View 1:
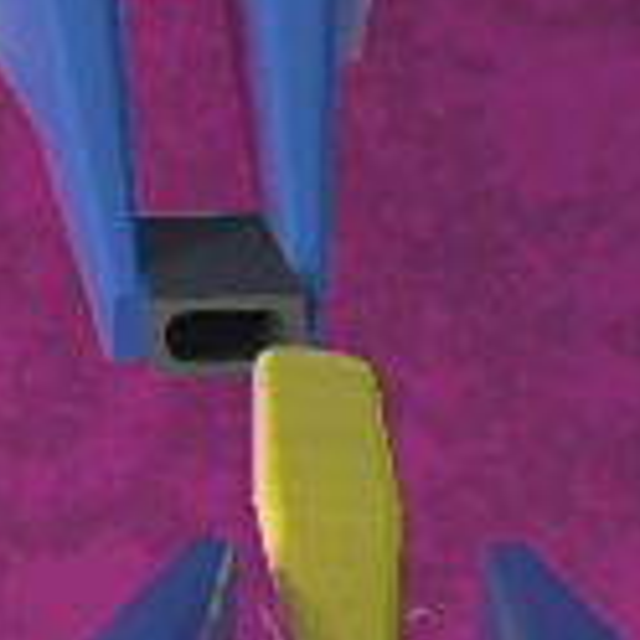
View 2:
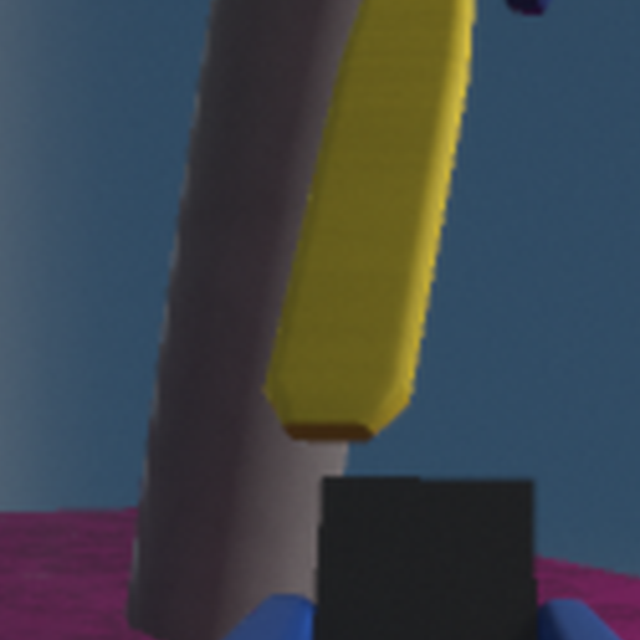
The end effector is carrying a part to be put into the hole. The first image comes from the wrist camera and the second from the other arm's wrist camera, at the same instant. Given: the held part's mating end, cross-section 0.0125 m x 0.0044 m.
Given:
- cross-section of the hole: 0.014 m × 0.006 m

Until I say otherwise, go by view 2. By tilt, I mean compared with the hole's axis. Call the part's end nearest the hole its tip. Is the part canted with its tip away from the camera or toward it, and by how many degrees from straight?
Tip away from the camera, 2°

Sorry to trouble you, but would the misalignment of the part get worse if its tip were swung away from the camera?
Yes

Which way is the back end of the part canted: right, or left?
It's canted right.

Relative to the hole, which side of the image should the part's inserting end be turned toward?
Right

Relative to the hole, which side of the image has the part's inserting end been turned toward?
Left

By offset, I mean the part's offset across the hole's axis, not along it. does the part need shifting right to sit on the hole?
yes

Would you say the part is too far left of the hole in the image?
Yes

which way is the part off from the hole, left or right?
left
